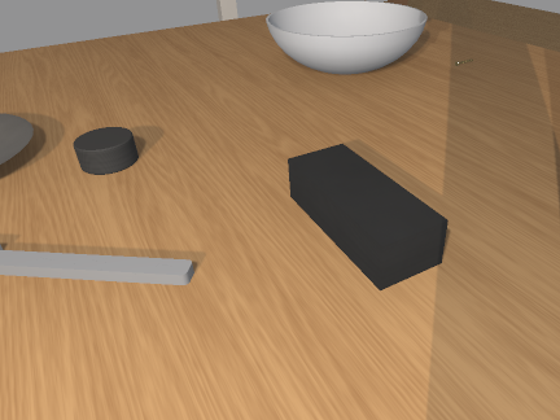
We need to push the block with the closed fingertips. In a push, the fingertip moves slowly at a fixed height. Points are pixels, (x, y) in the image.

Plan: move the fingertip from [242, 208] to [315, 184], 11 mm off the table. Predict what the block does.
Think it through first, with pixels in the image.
In the image, it goes mostly right.
The center of mass is at [358, 206]. Projected to the push's height, it's at [358, 213].
The push's line passes above the center of mass.
Pushing right, above the center of mass, turns it clockwise.
Answer: It slides, and turns clockwise by about 20° (seen from above).
